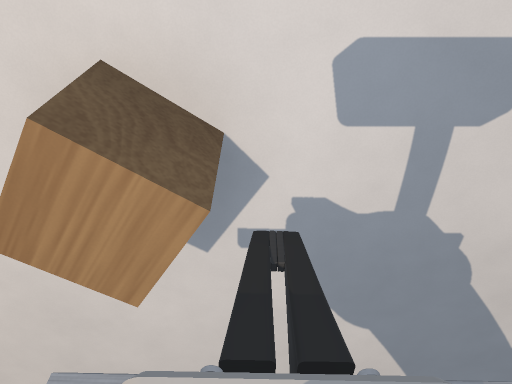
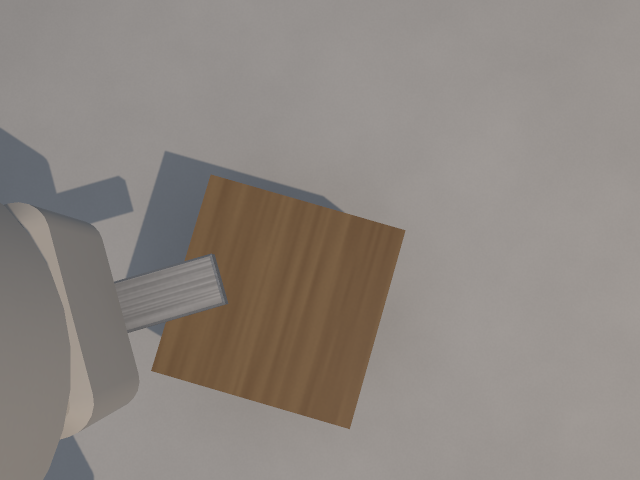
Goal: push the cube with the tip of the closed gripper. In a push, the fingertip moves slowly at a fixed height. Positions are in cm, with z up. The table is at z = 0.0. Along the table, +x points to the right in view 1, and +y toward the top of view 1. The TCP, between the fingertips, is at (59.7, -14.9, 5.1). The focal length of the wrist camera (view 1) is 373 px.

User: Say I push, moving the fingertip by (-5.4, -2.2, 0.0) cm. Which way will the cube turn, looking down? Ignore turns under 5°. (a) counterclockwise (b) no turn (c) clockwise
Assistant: c
